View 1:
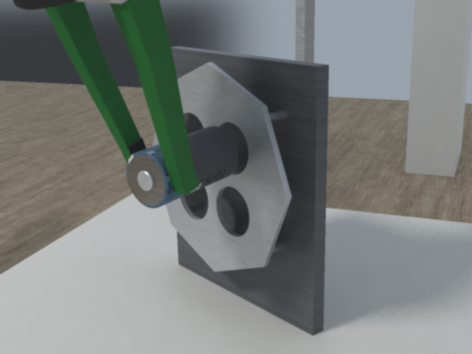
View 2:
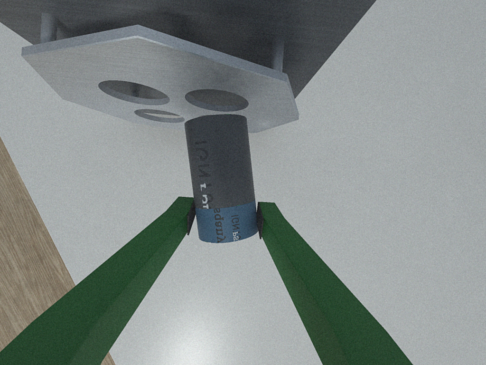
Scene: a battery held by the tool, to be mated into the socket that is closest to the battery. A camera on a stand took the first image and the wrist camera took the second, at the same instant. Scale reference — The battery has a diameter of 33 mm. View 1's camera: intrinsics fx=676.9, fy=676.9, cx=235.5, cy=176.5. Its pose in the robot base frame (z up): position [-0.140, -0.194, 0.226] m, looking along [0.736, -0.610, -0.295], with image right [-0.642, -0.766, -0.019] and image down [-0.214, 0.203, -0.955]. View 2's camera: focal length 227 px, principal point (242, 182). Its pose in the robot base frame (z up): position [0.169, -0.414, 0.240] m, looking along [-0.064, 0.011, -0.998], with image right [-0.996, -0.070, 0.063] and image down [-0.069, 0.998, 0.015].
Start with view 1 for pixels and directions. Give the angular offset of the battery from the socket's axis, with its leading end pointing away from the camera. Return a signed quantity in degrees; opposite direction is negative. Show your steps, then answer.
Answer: If it were straight, the battery would be seen about 53° from end-on
It's seen about 45° from end-on
Its rear end leans 53 - 45 = 8° towards the camera, so its leading end points away from the camera
Final answer: 8
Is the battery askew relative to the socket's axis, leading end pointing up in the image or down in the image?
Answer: Up
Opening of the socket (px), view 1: (231, 148)
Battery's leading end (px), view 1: (218, 151)
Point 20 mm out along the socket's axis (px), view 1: (205, 154)
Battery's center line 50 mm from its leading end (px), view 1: (160, 174)
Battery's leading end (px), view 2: (215, 121)
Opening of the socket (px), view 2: (217, 101)
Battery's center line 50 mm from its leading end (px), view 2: (226, 213)
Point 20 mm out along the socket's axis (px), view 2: (214, 139)
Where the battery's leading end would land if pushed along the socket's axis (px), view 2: (217, 101)
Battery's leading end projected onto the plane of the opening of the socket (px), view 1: (231, 148)
